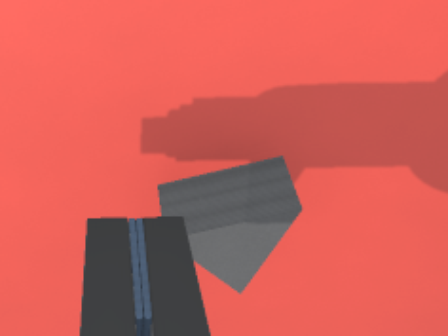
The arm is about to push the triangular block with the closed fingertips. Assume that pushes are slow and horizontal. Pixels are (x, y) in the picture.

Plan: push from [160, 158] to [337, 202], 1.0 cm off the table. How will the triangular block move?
It slides, and turns clockwise by about 30° (seen from above).
